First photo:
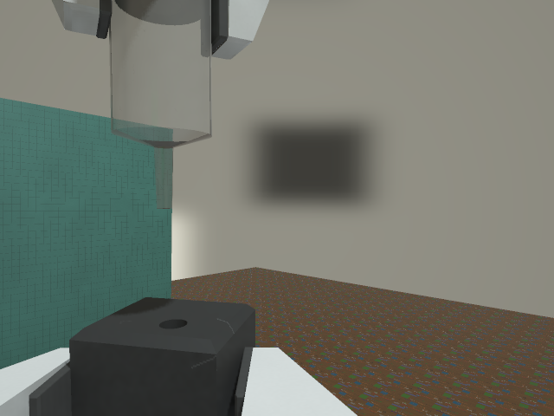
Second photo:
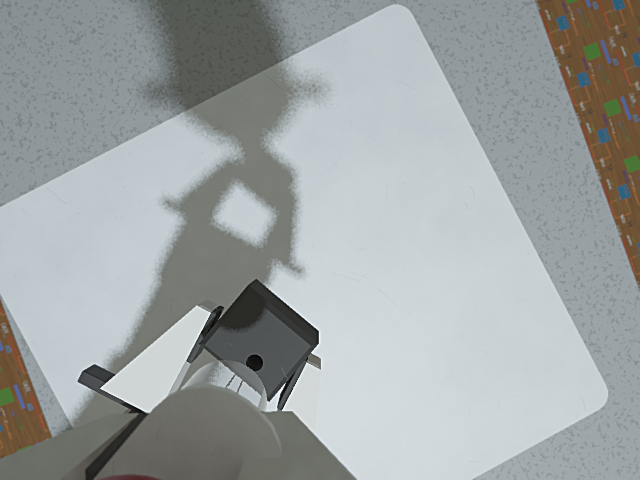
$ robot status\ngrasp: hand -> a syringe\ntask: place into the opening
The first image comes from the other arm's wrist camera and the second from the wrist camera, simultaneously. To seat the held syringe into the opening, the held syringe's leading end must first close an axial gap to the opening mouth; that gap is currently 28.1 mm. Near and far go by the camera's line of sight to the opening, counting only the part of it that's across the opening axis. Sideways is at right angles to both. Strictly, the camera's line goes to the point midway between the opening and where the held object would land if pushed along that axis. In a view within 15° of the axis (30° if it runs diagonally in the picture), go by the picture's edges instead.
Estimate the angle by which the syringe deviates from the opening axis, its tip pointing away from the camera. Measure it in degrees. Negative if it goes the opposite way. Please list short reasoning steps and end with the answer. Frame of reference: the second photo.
If it were straight, the syringe would be seen about 22° from end-on
It's seen about 22° from end-on
Its rear end leans 22 - 22 = 0°
Answer: 0
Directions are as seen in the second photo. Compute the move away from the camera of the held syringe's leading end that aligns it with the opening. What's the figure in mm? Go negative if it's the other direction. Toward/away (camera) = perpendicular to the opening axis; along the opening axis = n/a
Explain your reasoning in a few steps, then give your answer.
The second photo: tip at (237, 379), opening at (254, 362)
The first photo: tip at (164, 208), opening at (173, 323)
Let g be the gap along the axis, d the offset away from the second photo's camera, and s the offset to the right in the second photo
s ≈ -2.6 mm
In the second photo it looks 6.7 mm out along the axis: 0.33 g + 0.94 d + 0.02 s = 6.7
In the first photo it looks 27.6 mm out along the axis: 0.94 g - 0.32 d - 0.09 s = 27.6
Solving: g = 28.2 mm, d = -2.7 mm
Answer: 2.7
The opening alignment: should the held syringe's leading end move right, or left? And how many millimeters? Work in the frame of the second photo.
right, 2.6 mm
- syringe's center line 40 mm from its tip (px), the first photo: (162, 44)
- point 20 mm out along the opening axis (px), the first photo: (172, 242)
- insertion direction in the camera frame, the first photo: [0.00, 1.00, 0.05]
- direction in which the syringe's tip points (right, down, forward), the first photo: [0.00, 1.00, 0.05]
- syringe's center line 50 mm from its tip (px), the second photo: (191, 463)
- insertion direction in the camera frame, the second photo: [0.00, -0.03, 1.00]
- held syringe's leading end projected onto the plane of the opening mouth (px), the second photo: (251, 353)
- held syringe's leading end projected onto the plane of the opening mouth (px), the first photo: (166, 320)
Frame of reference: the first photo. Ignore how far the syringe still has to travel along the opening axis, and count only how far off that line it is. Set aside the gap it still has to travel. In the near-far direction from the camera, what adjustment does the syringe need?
Move it nearer the camera.
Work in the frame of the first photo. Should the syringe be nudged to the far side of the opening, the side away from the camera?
No
